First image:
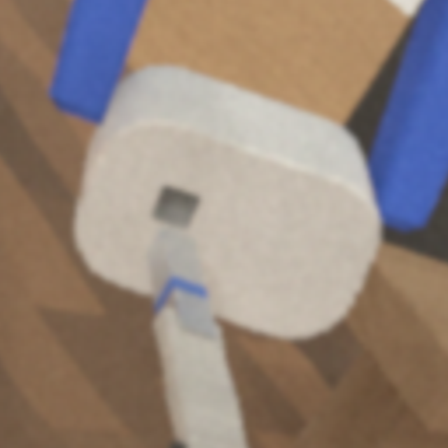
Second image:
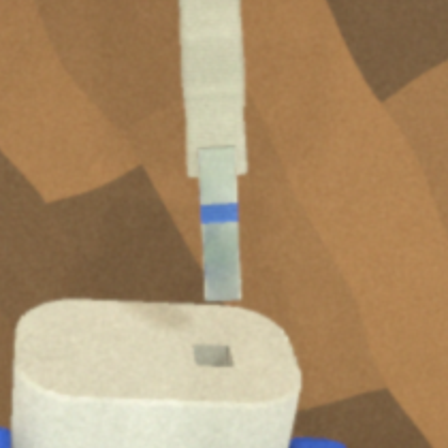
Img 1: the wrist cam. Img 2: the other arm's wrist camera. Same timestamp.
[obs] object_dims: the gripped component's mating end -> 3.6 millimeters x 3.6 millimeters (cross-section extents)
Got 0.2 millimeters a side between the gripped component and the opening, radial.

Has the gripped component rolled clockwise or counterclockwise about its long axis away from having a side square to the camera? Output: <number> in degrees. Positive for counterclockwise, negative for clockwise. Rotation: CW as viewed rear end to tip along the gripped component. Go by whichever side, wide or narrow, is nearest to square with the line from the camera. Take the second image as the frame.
1
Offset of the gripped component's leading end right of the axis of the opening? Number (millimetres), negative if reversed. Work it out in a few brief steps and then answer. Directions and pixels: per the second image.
Tip at [222, 292], opening at [212, 355]
Gap along the axis ≈ 7.3 mm
Pushed straight in, it lands at [213, 351]
Its miss has a component of 0.3 px right
Scale that way ≈ 9.5 px/mm
Offset = 0.3 / 9.5 = 0.0 mm
=> 0.0
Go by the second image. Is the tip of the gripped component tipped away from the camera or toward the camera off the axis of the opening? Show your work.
If it were straight, the gripped component would be seen about 60° from end-on
It's seen about 62° from end-on
Its rear end leans 62 - 60 = 2° away from the camera, so its tip points toward the camera
=> Toward
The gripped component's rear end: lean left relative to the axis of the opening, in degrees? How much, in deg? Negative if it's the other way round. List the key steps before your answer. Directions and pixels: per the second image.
Tip at [222, 292]
20 mm back along its center line: [214, 105]
If it were straight, that would be at [250, 109]
The difference has a component of 36.7 px left
At about 10.72 px/mm, that's 36.7 / 10.72 = 3.4 mm
Its rear end leans asin(3.4 / 20) = 10° that way, so its tip points right
=> 10
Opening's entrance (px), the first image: [175, 207]
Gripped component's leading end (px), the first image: [169, 245]
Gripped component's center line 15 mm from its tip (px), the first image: [189, 337]
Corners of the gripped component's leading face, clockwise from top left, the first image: [161, 224], [195, 236], [178, 265], [144, 253]
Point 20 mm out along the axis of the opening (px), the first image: [171, 301]
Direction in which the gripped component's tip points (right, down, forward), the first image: [-0.16, -0.37, 0.92]
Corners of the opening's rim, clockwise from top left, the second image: [191, 343], [229, 345], [234, 367], [196, 365]
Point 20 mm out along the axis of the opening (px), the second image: [239, 184]
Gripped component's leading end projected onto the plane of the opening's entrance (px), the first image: [171, 213]
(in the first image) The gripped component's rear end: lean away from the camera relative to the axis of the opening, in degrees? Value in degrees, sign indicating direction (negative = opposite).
6
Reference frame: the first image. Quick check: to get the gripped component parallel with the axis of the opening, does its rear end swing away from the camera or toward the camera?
Toward
